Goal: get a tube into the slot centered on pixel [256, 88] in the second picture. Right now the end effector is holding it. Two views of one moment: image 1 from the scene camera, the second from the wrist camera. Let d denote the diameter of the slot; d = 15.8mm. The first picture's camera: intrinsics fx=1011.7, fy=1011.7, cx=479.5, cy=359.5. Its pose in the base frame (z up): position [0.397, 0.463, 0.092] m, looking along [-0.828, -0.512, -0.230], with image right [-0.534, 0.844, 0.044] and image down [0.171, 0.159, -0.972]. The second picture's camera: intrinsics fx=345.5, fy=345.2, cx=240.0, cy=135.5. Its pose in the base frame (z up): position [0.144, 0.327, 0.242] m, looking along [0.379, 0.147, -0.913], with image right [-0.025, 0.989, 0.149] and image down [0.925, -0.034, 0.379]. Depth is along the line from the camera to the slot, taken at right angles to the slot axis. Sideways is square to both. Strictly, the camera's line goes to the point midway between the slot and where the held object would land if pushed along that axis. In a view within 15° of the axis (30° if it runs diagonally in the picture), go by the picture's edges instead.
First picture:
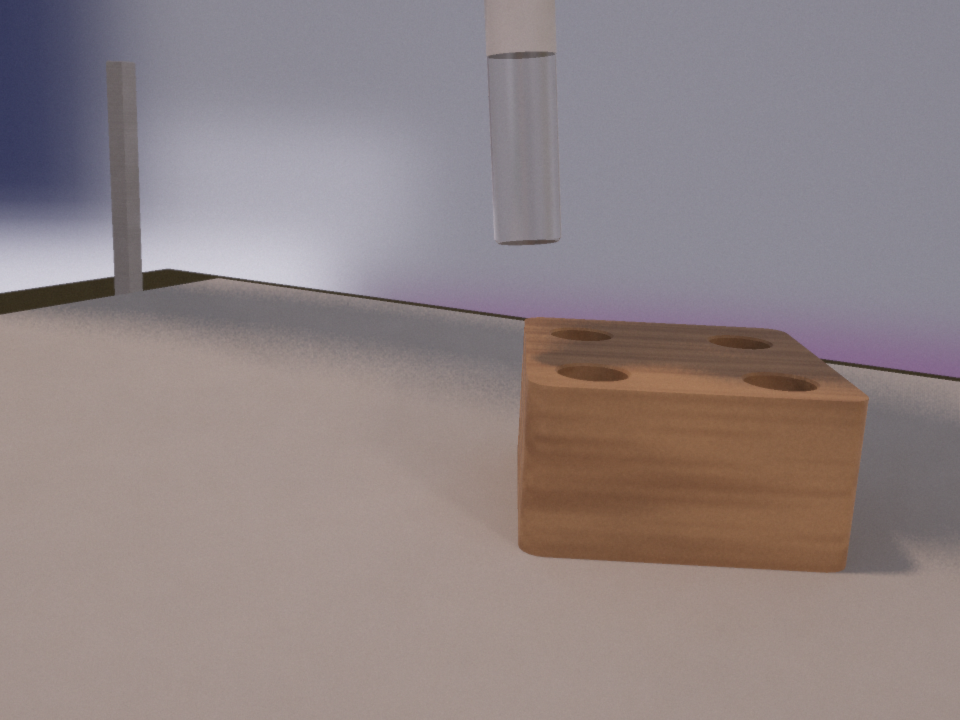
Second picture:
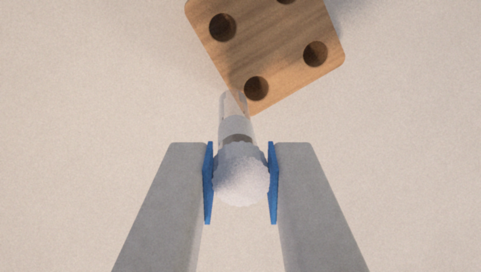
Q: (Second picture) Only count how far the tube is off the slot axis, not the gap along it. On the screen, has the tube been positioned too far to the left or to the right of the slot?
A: It has been positioned too far to the left.

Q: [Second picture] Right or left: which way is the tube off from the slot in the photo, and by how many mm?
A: Left, 15.7 mm

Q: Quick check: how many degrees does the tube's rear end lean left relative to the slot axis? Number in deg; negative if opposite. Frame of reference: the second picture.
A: 5

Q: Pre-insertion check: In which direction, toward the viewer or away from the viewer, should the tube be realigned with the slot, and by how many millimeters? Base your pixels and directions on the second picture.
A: Away from the viewer, 9.5 mm

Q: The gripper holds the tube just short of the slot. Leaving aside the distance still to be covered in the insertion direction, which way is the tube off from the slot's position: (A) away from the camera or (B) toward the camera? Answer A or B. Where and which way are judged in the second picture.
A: B
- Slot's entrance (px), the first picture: (593, 371)
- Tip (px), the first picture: (528, 242)
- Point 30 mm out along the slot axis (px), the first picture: (602, 237)
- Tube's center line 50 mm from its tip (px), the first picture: (519, 10)
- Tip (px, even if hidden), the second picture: (232, 102)
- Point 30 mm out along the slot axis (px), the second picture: (267, 103)
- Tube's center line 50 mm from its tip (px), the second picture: (236, 140)
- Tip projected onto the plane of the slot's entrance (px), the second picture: (226, 89)
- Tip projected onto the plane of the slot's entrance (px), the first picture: (521, 358)
